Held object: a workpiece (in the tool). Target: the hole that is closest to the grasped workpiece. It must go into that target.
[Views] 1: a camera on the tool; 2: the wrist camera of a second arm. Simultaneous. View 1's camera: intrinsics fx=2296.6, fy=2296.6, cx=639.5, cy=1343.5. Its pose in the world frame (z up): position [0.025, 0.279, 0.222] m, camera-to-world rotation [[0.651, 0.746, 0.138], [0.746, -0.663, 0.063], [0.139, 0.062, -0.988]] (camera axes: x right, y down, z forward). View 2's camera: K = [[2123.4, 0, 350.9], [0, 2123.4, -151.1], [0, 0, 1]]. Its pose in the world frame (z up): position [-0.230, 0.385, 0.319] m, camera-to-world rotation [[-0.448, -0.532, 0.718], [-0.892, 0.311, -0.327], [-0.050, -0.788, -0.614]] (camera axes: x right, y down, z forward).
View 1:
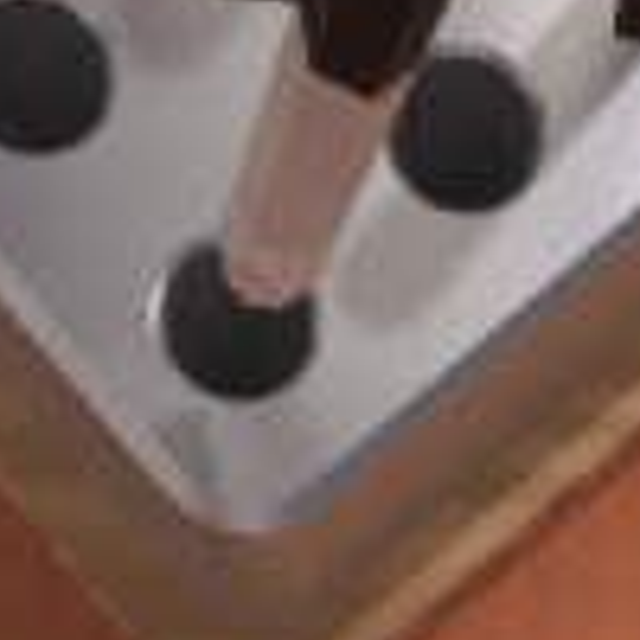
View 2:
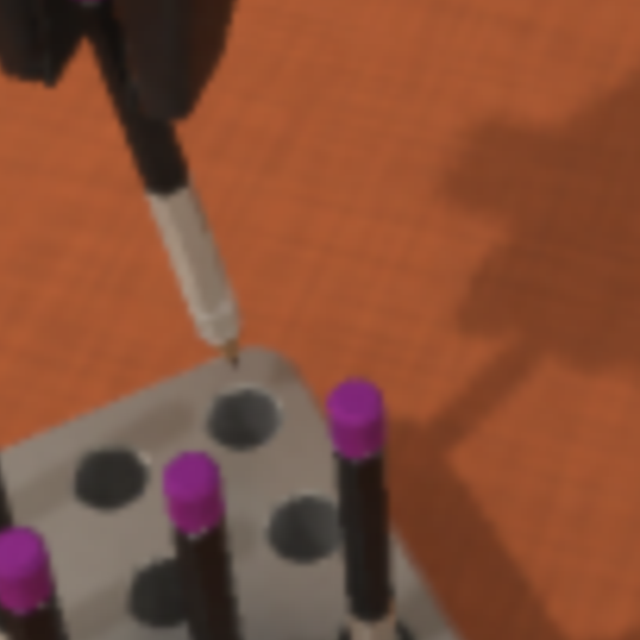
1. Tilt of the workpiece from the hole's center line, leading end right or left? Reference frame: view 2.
right

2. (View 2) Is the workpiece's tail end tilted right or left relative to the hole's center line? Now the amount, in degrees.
left, 9 deg

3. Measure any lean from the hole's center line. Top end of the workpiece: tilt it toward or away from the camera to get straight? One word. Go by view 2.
toward

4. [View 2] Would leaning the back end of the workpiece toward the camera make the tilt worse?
No

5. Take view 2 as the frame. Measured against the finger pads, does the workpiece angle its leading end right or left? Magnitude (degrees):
right, 14 deg

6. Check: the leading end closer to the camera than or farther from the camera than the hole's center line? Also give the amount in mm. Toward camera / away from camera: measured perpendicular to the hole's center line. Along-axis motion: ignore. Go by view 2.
farther, 2.6 mm

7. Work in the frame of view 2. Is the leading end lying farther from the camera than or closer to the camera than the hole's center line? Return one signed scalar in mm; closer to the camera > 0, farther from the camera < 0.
-2.6

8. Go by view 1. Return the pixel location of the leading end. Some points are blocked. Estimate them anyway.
(250, 302)

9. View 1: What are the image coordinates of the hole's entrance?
(237, 318)

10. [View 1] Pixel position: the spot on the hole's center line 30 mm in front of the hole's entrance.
(220, 136)

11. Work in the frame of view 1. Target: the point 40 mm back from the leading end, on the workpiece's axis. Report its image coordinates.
(356, 38)

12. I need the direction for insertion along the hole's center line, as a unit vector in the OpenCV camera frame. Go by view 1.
[-0.14, -0.06, 0.99]

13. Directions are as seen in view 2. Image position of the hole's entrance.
(243, 416)

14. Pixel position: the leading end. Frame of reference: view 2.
(235, 365)

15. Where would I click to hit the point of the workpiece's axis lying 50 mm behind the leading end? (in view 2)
(150, 134)

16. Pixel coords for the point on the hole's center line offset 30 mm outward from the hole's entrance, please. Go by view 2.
(227, 292)

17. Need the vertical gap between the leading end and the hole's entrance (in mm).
9.5 mm

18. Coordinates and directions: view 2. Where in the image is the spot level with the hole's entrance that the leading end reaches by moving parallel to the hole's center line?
(240, 403)

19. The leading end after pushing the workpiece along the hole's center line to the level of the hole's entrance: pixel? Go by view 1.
(253, 351)

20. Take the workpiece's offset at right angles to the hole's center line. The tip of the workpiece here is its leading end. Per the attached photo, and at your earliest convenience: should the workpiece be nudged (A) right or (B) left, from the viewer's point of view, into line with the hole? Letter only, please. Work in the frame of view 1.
B

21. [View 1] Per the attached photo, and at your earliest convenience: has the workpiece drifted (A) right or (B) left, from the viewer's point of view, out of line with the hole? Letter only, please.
A

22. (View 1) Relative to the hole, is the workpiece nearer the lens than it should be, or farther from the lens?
Nearer

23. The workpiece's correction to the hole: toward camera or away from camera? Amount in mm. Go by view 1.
Away from camera, 2.4 mm.
